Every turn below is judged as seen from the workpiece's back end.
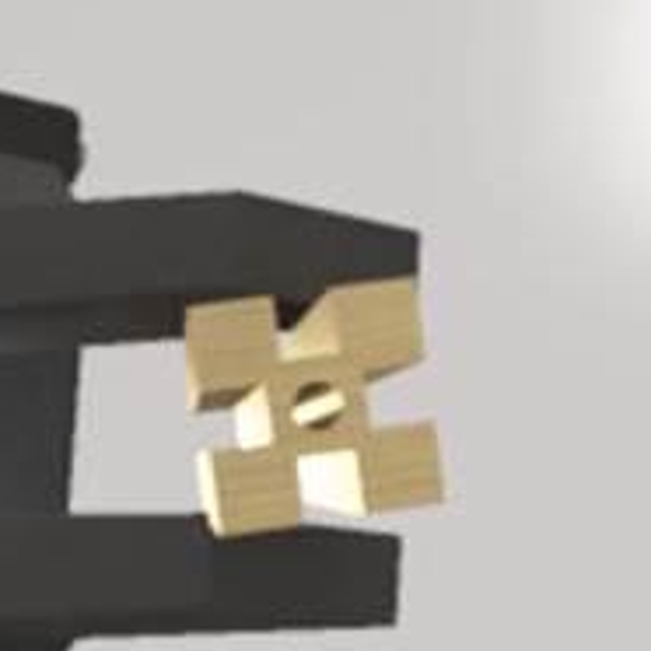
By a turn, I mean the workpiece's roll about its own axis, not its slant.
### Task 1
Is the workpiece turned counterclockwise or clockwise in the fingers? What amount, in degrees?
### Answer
12 deg clockwise
